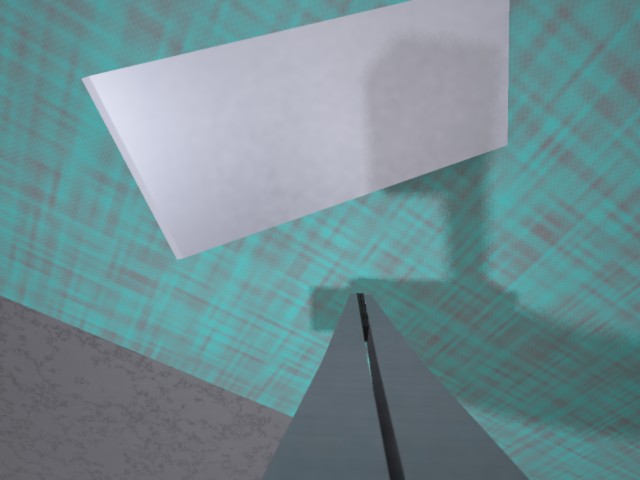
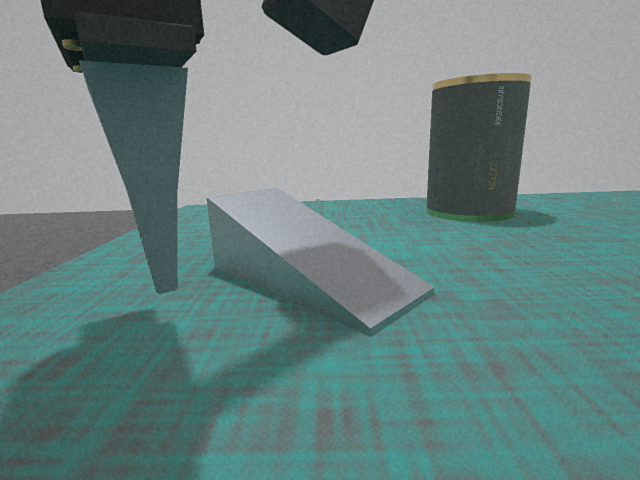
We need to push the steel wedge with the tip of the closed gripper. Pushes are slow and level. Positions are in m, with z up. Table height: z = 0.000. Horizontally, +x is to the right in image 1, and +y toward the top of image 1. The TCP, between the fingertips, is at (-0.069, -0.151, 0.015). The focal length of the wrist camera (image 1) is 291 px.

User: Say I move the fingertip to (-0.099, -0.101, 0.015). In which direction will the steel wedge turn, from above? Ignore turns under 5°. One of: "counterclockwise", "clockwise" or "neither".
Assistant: clockwise
